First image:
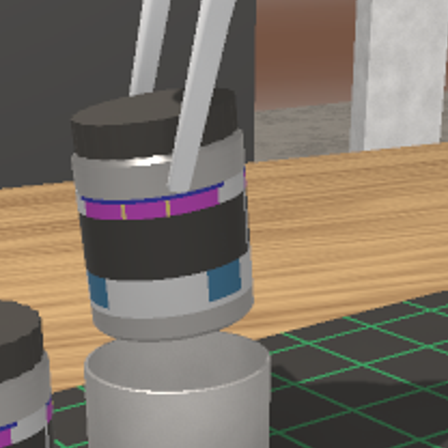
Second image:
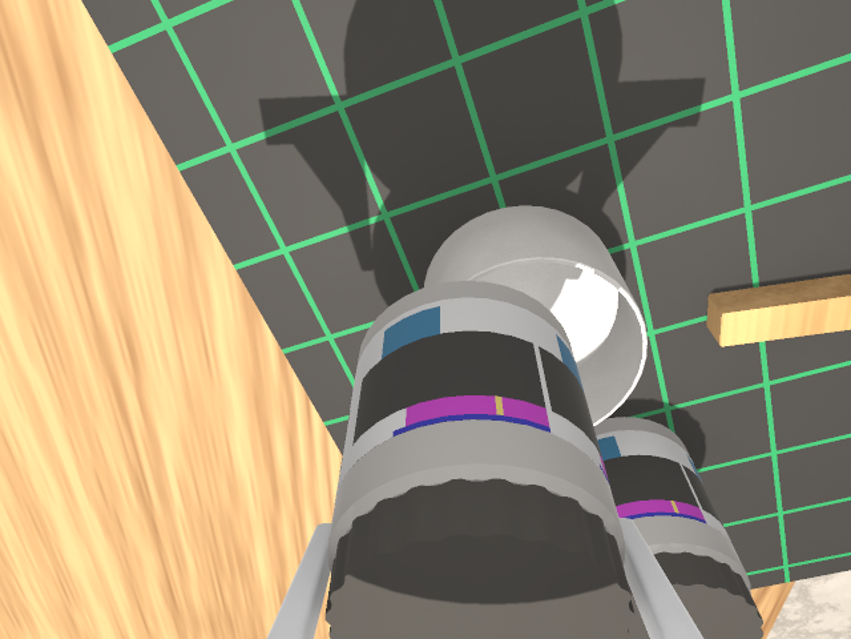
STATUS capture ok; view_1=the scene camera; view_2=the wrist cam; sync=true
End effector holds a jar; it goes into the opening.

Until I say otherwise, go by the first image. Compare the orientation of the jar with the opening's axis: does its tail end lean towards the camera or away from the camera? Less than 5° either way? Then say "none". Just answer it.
none

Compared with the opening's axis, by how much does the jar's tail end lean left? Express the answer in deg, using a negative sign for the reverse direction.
4

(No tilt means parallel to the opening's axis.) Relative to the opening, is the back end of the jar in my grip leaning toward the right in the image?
No

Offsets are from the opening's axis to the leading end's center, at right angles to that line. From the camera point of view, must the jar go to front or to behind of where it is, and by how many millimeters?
To front, 22.4 mm

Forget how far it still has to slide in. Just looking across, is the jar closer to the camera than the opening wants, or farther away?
farther away
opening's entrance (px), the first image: (176, 358)
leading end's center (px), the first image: (172, 314)
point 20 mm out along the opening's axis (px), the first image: (175, 307)
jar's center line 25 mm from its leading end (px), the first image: (166, 253)
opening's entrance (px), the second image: (532, 360)
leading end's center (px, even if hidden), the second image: (464, 367)
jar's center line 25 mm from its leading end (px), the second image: (467, 427)
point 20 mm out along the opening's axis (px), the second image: (541, 399)
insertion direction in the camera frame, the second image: [0.02, -0.52, 0.85]
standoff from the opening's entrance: 10.2 mm
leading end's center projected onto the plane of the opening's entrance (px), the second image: (463, 348)
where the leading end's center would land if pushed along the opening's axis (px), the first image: (173, 339)
